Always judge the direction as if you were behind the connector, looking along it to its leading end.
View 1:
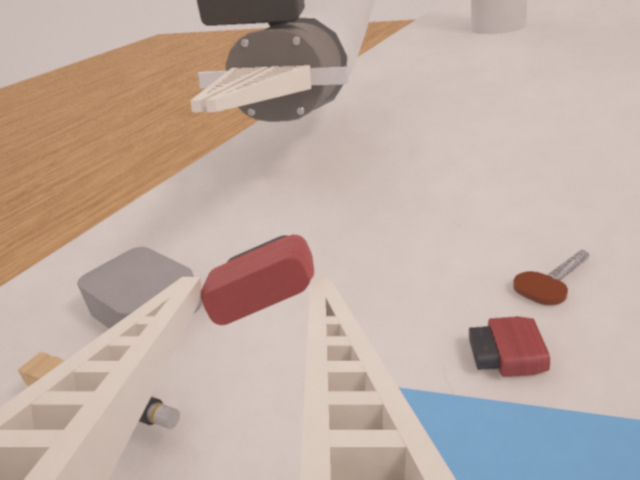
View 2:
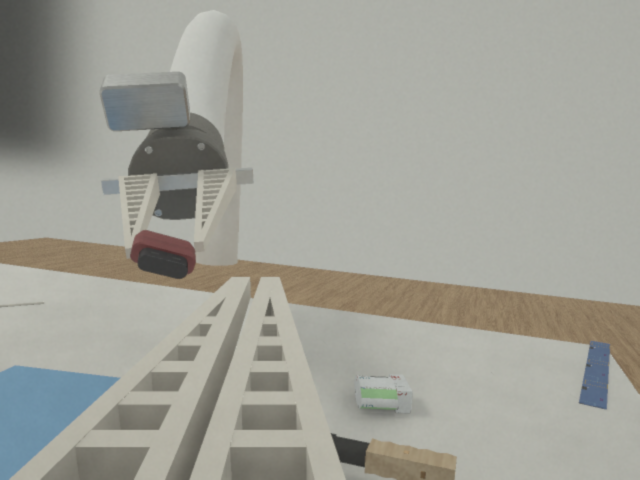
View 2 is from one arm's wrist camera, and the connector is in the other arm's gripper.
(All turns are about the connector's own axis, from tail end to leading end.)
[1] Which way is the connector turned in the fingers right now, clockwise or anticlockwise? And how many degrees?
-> 23.6° anticlockwise
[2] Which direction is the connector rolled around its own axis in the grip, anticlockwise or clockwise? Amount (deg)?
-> 23.6° anticlockwise
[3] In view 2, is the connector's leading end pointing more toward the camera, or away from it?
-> Toward
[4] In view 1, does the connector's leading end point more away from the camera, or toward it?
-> Away
